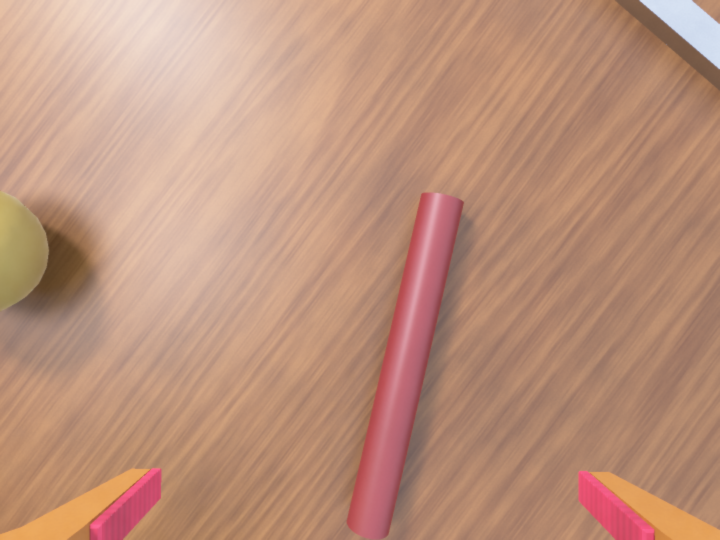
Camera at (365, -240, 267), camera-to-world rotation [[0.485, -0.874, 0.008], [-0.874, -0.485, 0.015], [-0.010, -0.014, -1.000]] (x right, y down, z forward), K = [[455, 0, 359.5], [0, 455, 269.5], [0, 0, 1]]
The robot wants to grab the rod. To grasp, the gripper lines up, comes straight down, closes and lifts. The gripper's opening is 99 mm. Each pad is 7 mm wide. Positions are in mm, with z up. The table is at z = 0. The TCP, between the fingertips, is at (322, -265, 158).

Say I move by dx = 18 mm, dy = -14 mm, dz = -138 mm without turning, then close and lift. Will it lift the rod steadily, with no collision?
No.
